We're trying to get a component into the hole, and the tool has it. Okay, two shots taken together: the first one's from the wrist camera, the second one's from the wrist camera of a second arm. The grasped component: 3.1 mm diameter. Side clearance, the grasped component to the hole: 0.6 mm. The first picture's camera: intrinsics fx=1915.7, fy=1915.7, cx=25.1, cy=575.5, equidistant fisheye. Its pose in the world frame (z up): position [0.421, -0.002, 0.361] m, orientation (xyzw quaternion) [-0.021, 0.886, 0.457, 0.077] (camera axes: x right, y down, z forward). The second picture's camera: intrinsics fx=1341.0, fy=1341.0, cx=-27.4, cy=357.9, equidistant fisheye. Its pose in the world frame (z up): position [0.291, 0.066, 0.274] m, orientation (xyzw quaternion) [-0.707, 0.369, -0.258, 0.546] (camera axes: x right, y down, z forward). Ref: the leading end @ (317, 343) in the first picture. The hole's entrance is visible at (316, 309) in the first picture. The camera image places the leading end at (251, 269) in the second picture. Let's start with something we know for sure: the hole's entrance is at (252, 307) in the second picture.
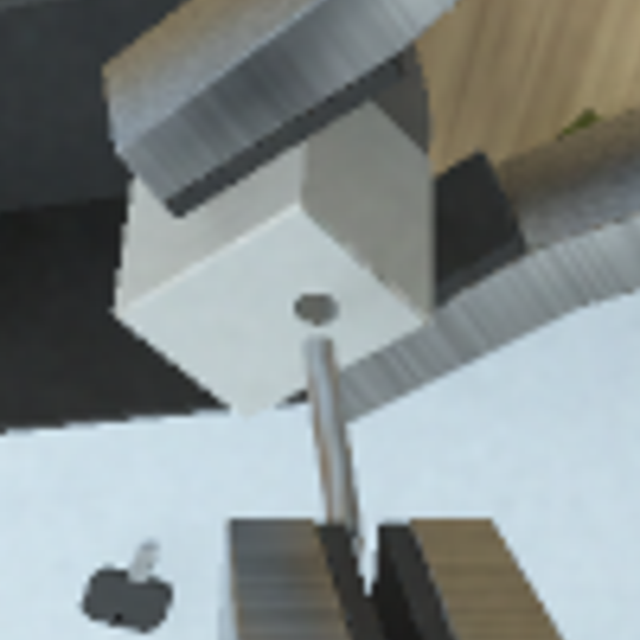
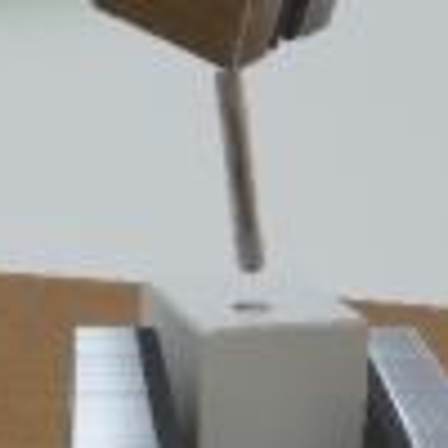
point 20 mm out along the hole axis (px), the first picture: (307, 478)
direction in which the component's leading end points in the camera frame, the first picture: [-0.02, -0.83, 0.55]
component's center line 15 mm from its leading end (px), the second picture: (235, 131)
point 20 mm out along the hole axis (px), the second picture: (254, 120)
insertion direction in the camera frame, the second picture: [0.04, 0.95, 0.30]
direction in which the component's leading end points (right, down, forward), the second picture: [0.17, 0.91, 0.38]
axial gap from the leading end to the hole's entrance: 4 mm
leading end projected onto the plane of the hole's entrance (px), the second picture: (250, 307)
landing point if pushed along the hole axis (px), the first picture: (319, 309)
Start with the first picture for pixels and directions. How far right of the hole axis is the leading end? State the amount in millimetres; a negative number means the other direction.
0
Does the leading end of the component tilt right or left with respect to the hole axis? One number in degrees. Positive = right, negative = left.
-8.9
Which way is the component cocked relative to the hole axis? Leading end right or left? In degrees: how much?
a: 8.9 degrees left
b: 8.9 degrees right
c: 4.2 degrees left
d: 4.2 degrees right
a
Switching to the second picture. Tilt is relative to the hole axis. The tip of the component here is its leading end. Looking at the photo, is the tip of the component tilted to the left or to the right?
To the right.
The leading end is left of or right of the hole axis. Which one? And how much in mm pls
0 mm
